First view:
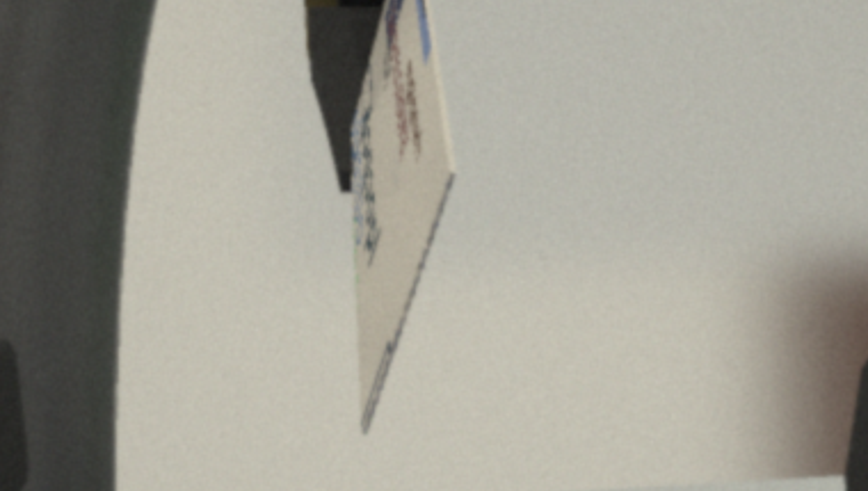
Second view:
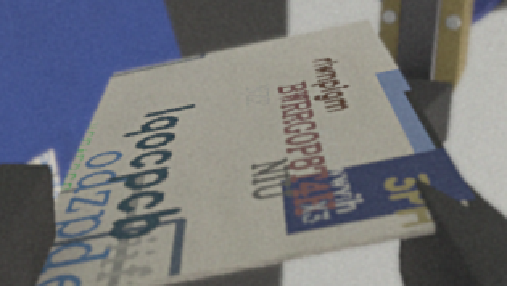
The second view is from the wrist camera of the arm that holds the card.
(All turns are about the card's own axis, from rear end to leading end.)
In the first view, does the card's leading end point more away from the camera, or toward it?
Toward
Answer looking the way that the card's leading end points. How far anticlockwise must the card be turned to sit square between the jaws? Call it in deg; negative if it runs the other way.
-14
